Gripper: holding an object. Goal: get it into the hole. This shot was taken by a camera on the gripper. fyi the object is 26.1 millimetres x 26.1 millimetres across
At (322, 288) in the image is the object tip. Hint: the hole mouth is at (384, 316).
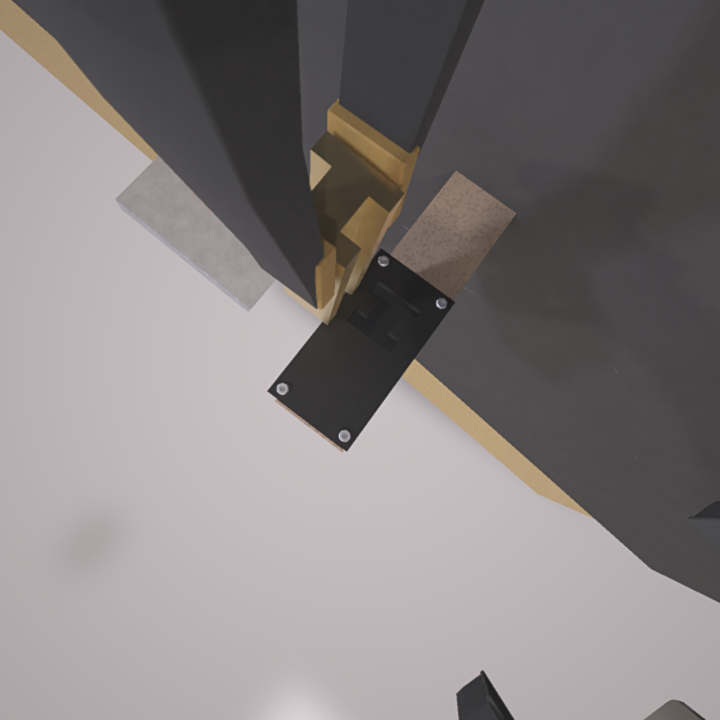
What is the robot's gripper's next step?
Tilt the object's tail end 3 degrees left and 6 degrees away from the camera, pivoting on its leading end. Move the object 33.5 mm right and 4.5 mm towards the camera. Then slide it straight in.
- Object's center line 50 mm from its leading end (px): (326, 258)
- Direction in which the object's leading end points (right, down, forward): [-0.12, 0.07, 0.99]
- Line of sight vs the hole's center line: 18 degrees
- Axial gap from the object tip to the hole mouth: 6.4 mm
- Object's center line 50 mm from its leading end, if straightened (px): (322, 243)
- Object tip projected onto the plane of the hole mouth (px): (322, 292)
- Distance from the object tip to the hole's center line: 33.8 mm
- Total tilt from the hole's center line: 7 degrees
